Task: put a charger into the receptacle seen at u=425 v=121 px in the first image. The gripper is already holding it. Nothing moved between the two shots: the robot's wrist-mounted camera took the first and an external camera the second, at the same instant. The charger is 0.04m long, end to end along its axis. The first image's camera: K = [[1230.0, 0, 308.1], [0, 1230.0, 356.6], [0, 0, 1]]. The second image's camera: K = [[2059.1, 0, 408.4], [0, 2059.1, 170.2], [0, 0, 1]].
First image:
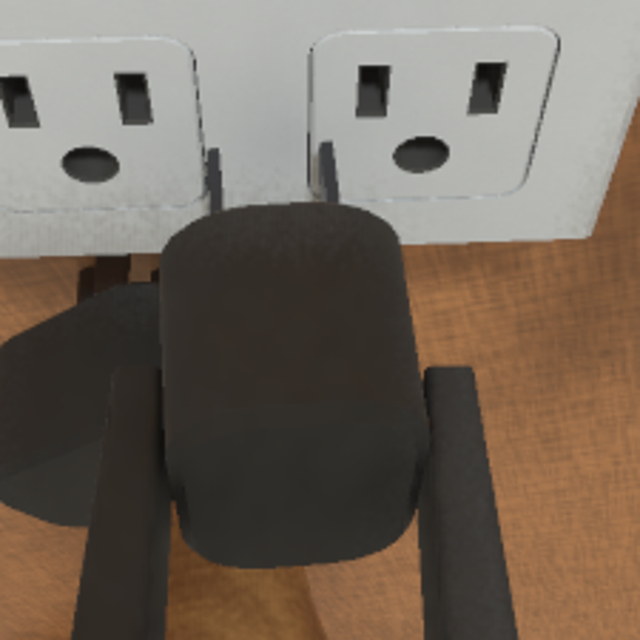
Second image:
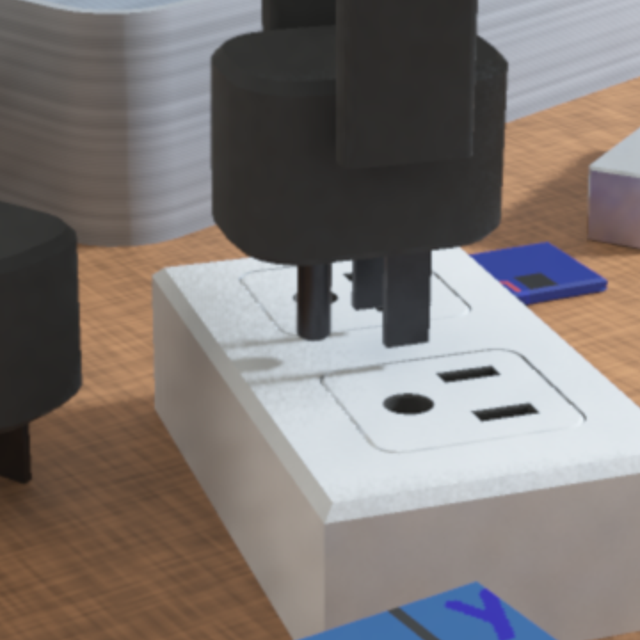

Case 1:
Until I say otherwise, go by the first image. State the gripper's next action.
Tilt the charger's back end 2 deg to the left, pivoting on its tip. Shift the charger 18.6 mm to the right and 5.5 mm toward the viewer. Then push it straight in.
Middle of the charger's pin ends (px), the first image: x=270, y=188
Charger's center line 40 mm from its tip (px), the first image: x=299, y=501
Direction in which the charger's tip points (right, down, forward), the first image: [-0.09, -0.86, 0.50]
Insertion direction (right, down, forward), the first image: [-0.05, -0.86, 0.51]
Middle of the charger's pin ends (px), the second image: x=354, y=330
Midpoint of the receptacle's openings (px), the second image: x=450, y=397
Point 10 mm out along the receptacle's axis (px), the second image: x=452, y=327
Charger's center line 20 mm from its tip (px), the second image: x=357, y=194
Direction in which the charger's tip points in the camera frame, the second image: [-0.03, 0.94, 0.35]
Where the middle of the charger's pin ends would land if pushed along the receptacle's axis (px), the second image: x=354, y=352
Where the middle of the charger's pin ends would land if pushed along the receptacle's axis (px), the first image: x=269, y=166
